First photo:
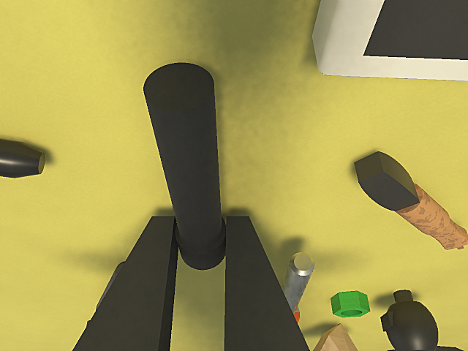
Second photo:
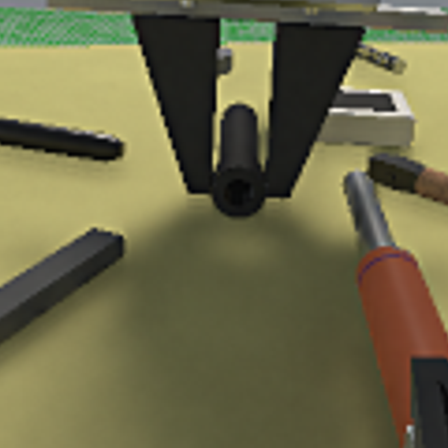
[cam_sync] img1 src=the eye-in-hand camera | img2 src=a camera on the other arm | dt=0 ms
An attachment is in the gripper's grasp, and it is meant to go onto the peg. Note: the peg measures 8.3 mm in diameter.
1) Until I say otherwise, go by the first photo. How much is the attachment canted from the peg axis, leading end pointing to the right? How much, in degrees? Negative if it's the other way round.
0
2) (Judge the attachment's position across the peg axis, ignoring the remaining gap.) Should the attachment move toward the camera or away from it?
toward
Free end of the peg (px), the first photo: (302, 262)
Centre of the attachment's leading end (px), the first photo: (203, 247)
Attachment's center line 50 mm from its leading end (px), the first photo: (190, 159)
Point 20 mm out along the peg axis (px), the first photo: (312, 235)
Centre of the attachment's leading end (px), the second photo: (238, 193)
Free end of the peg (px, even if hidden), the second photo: (356, 182)
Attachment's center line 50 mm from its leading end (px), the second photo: (239, 140)
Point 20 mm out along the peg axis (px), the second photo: (348, 159)
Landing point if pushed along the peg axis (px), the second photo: (238, 193)
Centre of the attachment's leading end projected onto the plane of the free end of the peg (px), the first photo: (203, 248)
